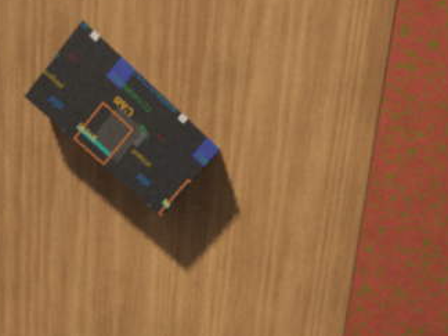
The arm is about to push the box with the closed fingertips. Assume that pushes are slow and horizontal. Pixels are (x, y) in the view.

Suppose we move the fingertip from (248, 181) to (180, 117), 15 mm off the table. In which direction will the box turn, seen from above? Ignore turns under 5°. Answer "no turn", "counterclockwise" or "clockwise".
counterclockwise
